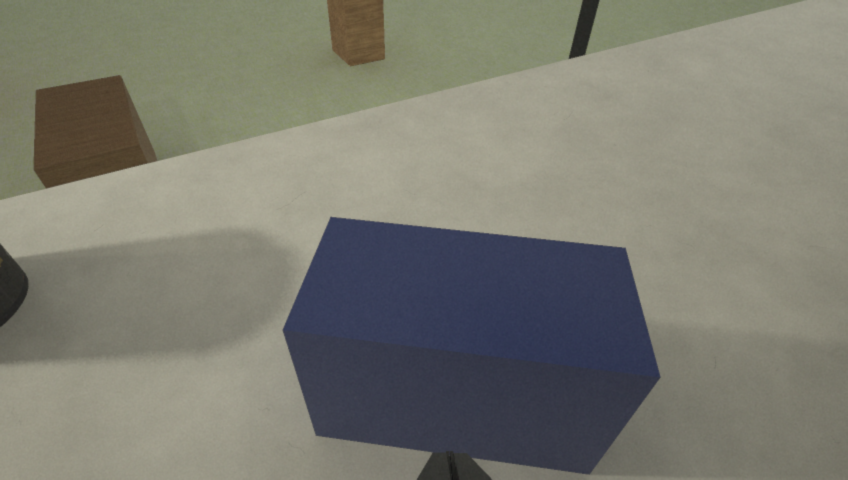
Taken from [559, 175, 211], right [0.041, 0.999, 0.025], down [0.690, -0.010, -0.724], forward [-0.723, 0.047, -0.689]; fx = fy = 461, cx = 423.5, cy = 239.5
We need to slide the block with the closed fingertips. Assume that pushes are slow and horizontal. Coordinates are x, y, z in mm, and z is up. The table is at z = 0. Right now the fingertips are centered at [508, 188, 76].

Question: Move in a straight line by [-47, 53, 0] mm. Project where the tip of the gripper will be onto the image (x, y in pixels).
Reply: [583, 321]

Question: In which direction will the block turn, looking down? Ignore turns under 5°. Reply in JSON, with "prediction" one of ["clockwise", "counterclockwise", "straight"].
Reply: {"prediction": "counterclockwise"}

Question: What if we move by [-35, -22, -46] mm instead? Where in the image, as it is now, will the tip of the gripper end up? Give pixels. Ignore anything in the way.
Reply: [381, 419]

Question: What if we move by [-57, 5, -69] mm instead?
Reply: [441, 394]
